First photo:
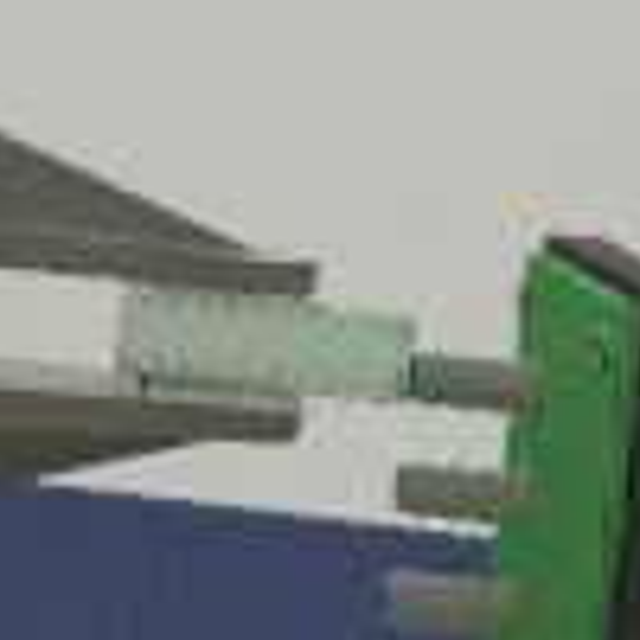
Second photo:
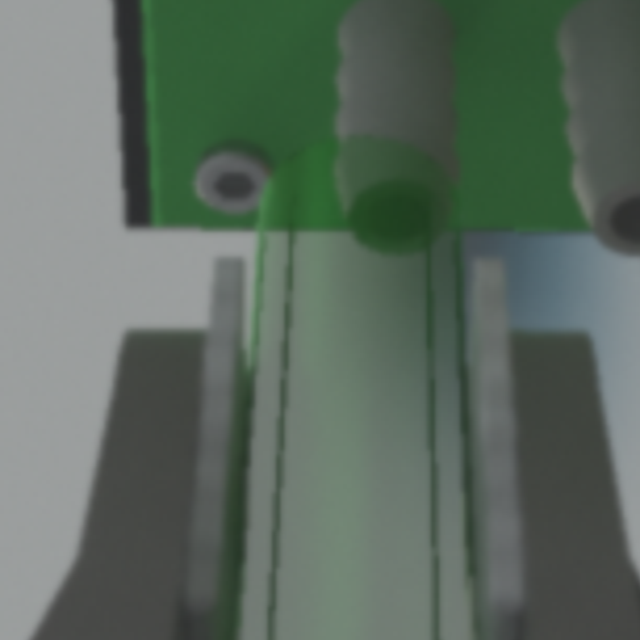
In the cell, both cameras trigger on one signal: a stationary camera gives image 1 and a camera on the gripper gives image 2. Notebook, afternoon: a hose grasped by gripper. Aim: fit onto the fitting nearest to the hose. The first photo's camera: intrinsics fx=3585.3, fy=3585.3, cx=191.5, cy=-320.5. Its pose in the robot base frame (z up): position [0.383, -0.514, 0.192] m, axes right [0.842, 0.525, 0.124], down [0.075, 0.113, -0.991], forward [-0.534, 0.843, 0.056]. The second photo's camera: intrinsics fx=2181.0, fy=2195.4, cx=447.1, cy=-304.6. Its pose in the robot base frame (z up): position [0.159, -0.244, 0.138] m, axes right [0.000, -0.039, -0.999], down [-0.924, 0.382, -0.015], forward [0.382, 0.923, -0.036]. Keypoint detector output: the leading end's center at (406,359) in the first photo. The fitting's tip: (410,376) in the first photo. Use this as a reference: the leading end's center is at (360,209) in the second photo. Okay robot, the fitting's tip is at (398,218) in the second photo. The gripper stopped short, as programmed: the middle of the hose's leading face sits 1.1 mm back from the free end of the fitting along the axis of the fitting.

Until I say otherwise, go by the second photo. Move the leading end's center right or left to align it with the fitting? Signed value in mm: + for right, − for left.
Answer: 2

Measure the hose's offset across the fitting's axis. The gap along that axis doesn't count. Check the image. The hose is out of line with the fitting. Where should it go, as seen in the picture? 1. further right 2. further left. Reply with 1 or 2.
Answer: 1

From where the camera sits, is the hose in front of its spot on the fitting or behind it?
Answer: in front

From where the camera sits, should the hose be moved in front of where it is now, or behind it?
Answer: behind

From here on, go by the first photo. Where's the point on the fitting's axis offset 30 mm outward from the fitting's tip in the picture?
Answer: (167,348)

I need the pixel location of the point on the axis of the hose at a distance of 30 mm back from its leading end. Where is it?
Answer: (162,332)

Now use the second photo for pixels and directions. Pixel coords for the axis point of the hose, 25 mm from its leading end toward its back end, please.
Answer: (354,606)

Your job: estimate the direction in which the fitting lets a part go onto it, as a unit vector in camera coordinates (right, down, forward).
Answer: [-0.02, -0.50, 0.87]

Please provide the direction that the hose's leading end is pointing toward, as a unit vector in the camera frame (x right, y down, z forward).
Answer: [-0.02, -0.50, 0.87]

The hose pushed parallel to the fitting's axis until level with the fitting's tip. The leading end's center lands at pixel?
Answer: (360,194)

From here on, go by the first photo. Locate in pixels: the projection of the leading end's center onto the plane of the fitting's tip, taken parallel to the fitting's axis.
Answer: (415,360)
